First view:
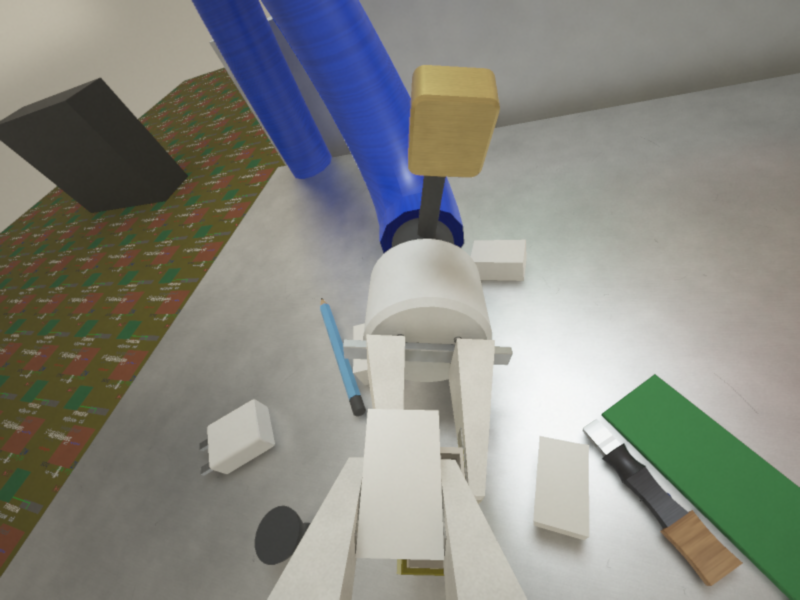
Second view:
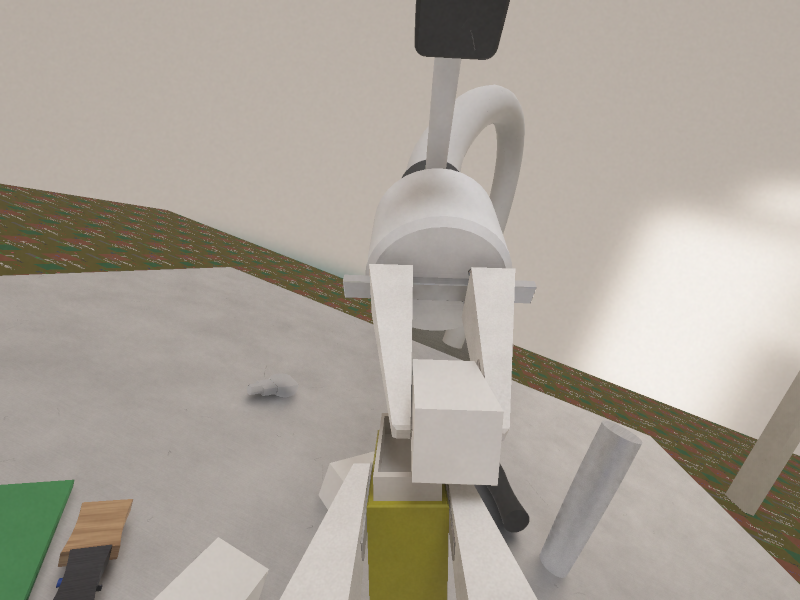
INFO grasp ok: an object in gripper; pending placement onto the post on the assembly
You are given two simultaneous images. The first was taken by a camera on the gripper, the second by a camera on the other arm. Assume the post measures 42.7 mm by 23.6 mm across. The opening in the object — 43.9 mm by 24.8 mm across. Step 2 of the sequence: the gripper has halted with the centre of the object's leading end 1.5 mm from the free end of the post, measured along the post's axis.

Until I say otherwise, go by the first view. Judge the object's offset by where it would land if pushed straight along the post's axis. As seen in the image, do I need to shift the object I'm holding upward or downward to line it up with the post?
downward
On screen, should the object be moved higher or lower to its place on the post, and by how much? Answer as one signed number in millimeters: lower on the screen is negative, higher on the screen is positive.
-4.8 mm
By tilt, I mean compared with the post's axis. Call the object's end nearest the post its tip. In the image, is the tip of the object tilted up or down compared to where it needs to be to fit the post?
up
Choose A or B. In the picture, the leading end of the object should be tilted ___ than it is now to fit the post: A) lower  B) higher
A
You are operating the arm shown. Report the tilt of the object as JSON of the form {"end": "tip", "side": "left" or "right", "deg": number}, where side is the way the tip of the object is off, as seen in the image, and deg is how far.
{"end": "tip", "side": "right", "deg": 2}
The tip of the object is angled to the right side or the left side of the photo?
It is angled to the right side.
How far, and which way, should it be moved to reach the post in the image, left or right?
15.0 mm right
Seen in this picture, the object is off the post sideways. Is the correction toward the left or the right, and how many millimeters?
Toward the right, 15.0 mm
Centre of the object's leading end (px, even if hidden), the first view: [401, 487]
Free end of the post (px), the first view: [438, 501]
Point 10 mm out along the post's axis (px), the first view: [441, 497]
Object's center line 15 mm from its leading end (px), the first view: [401, 481]
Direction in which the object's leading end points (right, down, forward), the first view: [-0.01, 0.59, 0.81]
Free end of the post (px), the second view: [407, 440]
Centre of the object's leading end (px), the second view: [446, 443]
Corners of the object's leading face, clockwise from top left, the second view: [410, 413], [470, 415], [497, 486], [411, 483]
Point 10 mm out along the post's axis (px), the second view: [407, 417]
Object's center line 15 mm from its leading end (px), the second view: [448, 407]
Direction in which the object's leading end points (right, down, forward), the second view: [-0.03, 0.99, 0.16]
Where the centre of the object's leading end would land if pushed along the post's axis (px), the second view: [446, 446]
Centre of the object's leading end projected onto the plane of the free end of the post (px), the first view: [401, 488]
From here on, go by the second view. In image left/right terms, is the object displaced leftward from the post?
No
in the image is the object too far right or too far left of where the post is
too far right
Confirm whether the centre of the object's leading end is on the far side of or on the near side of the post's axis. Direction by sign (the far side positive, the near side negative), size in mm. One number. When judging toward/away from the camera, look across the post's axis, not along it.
-3.6
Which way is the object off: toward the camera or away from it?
Toward the camera, 3.6 mm.
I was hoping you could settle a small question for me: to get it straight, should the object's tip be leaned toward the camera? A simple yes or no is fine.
No
